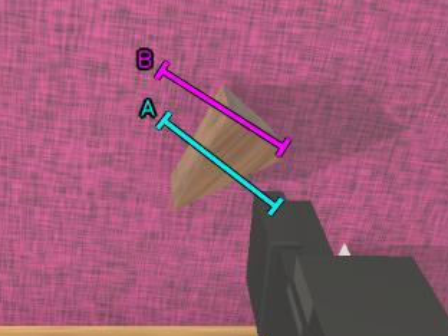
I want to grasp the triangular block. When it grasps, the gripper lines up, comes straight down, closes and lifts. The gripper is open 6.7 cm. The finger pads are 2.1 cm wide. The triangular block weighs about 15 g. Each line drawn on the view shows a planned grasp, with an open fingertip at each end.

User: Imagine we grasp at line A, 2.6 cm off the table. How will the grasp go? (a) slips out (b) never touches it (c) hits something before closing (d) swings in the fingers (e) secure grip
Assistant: e
